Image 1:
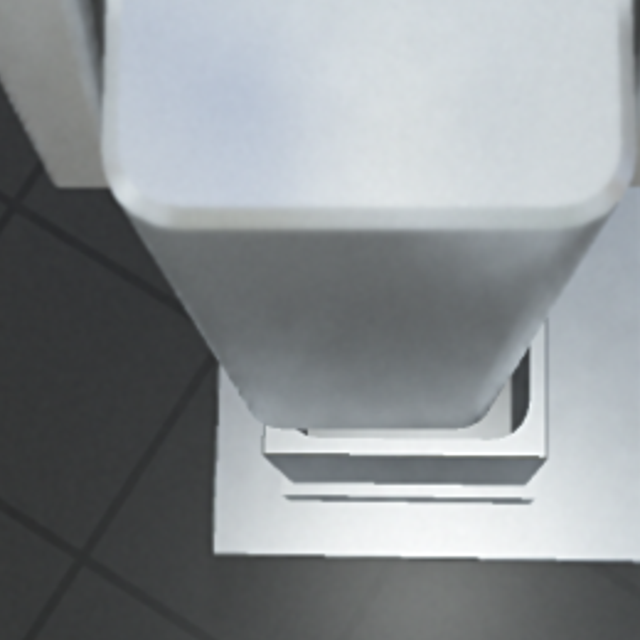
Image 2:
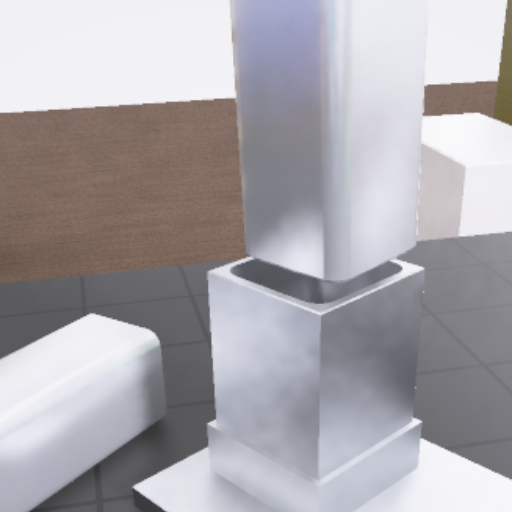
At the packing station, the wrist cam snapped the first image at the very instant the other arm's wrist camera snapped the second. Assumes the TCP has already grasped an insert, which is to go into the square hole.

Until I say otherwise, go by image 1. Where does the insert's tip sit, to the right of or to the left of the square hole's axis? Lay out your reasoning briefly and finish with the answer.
Tip at (369, 307), square hole at (406, 316)
Gap along the axis ≈ 3.7 mm
Pushed straight in, it lands at (370, 312)
Its miss has a component of 36.1 px to the left
Scale that way ≈ 6.91 px/mm
Offset = 36.1 / 6.91 = 5.2 mm
=> left
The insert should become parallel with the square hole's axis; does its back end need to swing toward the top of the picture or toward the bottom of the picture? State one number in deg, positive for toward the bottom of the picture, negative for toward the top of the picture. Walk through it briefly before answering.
Tip at (369, 307)
50 mm back along its center line: (369, 213)
If it were straight, that would be at (351, 213)
The difference has a component of 0.4 px toward the bottom of the picture
At about 8.98 px/mm, that's 0.4 / 8.98 = 0.0 mm
Its back end leans asin(0.0 / 50) = 0° that way
=> 0
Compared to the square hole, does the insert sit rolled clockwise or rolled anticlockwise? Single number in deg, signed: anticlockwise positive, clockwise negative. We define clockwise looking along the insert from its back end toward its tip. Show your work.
Across its tip, its midline runs from (254, 307) to (483, 307)
Matched to the square hole, that would run from (254, 305) to (484, 309)
So it's rolled about 1° anticlockwise
=> 1
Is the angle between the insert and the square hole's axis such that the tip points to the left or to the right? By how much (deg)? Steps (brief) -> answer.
Tip at (369, 307)
50 mm back along its center line: (369, 213)
If it were straight, that would be at (351, 213)
The difference has a component of 18.1 px to the right
At about 9.25 px/mm, that's 18.1 / 9.25 = 2.0 mm
Its back end leans asin(2.0 / 50) = 2° that way, so its tip points to the left
=> left, 2°
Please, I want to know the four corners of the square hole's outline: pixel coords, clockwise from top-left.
(286, 196), (529, 198), (529, 440), (280, 437)
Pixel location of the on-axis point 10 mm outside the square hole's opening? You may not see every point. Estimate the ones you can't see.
(405, 302)
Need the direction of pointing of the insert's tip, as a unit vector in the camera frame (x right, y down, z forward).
[0.00, 0.16, 0.99]
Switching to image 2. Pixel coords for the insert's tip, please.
(330, 251)
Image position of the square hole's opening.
(315, 269)
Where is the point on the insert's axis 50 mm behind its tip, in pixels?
(329, 49)
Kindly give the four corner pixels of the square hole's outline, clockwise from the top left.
(220, 270), (312, 237), (411, 267), (320, 307)
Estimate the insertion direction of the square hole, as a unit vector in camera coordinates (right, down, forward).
[0.03, 0.87, 0.49]
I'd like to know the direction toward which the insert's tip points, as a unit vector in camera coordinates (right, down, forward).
[0.06, 0.86, 0.51]
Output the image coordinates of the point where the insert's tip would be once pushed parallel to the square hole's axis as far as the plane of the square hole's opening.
(330, 264)
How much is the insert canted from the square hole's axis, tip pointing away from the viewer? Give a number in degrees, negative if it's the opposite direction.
2
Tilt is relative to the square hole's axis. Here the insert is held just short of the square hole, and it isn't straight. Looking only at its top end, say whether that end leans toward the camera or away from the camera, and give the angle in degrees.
Toward the camera, 2°
